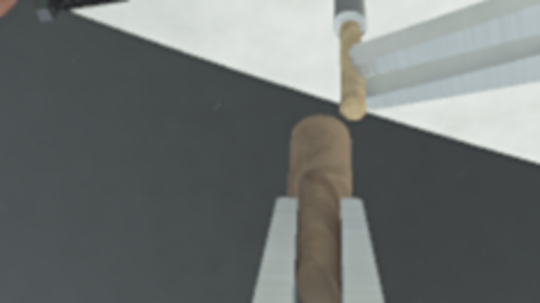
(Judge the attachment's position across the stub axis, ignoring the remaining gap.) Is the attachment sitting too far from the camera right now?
Yes

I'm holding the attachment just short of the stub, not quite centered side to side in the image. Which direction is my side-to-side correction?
Rightward.

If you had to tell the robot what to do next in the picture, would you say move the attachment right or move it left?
I'd say move it right.
